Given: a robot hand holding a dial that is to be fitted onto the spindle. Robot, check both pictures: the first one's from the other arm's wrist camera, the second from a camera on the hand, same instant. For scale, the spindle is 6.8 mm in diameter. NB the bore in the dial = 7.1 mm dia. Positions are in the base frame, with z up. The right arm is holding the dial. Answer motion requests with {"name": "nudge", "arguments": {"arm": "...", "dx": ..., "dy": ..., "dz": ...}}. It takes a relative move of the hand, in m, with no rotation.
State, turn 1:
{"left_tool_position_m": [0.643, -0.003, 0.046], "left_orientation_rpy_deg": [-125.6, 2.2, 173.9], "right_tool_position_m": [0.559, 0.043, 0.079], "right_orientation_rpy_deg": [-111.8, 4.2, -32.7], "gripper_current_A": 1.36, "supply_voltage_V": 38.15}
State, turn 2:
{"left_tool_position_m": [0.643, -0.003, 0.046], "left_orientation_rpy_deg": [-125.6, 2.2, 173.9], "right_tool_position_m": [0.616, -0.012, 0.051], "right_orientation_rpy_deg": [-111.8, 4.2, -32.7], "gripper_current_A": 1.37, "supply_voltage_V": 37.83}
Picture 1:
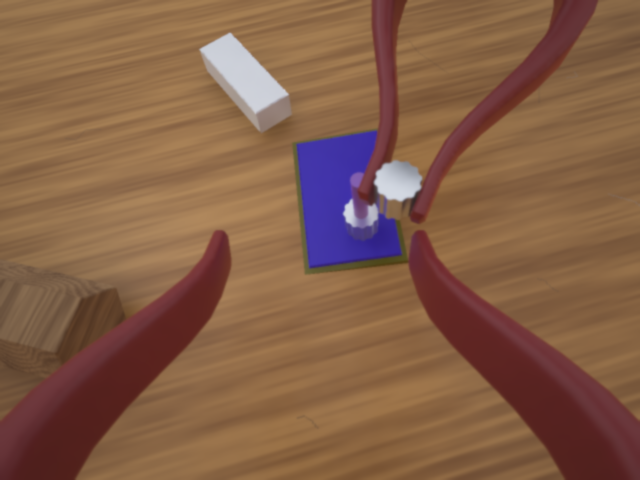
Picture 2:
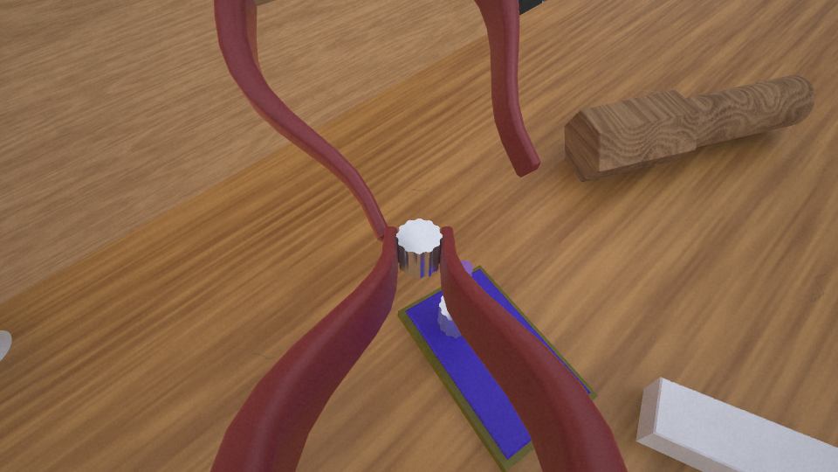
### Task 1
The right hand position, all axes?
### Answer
[0.616, -0.012, 0.051]
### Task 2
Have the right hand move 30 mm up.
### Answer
{"name": "nudge", "arguments": {"arm": "right", "dx": 0.000, "dy": 0.000, "dz": 0.030}}
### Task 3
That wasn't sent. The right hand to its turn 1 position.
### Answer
{"name": "nudge", "arguments": {"arm": "right", "dx": -0.057, "dy": 0.055, "dz": 0.028}}
